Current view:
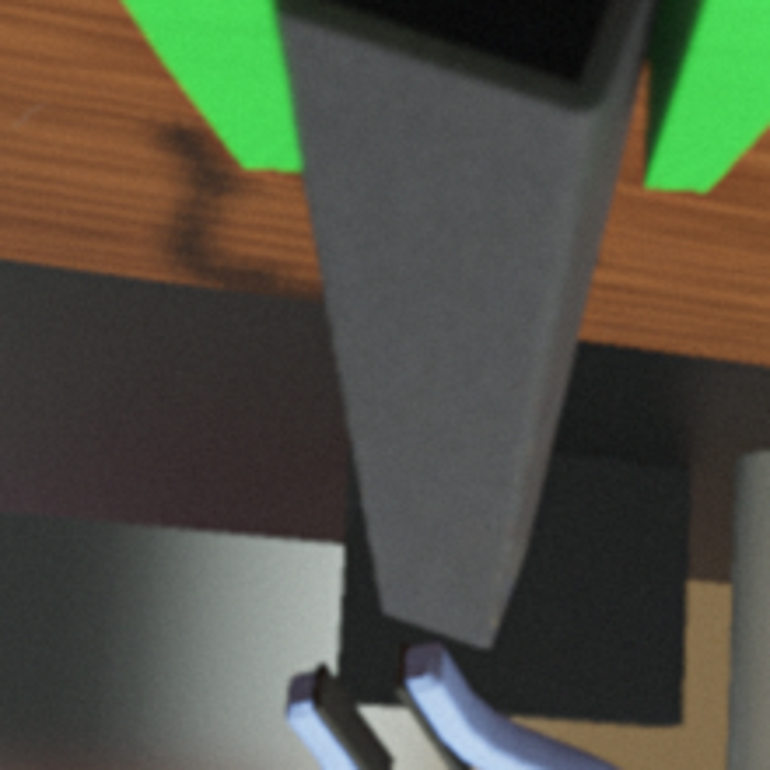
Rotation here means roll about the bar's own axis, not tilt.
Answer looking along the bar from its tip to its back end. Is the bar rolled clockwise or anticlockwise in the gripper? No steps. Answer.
anticlockwise
